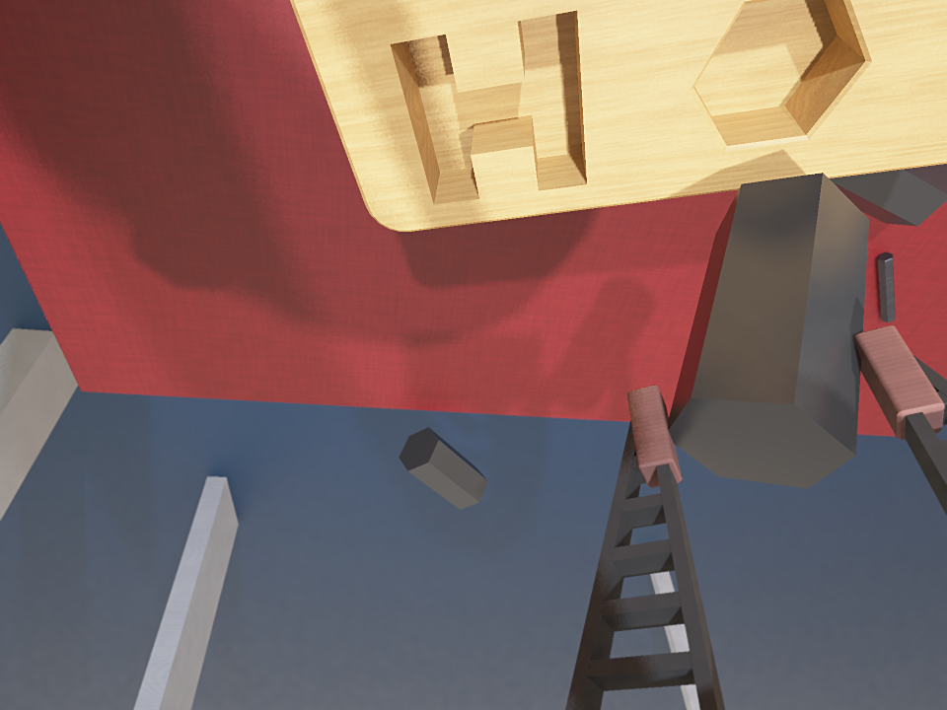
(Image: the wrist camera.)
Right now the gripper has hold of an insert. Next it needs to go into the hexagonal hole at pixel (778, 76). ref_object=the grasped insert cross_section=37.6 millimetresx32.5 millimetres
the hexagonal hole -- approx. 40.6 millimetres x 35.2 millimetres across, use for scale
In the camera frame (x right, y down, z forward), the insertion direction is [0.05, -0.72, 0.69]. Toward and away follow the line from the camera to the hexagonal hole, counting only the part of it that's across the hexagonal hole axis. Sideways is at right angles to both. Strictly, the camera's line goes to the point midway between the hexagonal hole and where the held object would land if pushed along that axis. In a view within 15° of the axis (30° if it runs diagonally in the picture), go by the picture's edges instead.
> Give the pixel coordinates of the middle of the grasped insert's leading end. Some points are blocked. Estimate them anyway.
[787, 227]
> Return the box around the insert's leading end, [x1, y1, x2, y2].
[718, 174, 863, 271]
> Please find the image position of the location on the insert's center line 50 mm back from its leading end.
[763, 371]
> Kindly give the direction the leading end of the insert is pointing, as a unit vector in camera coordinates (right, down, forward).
[0.37, -0.78, 0.51]
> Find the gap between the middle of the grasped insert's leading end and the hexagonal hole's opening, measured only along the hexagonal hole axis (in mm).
14.9 mm
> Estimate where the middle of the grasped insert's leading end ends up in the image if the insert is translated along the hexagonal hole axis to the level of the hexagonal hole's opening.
[771, 198]
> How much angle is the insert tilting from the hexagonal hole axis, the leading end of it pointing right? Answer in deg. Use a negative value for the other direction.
20.8
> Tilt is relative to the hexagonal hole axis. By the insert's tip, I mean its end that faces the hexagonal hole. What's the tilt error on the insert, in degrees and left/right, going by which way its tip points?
20.8° right
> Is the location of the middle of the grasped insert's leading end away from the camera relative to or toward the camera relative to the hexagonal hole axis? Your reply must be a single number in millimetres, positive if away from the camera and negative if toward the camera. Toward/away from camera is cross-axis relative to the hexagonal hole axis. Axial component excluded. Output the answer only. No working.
31.6
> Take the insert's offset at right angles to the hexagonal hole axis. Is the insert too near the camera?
No
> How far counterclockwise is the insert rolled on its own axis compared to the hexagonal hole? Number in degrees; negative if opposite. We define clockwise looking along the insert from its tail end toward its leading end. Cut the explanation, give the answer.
15.6
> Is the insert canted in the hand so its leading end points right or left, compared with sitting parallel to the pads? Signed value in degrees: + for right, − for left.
21.8
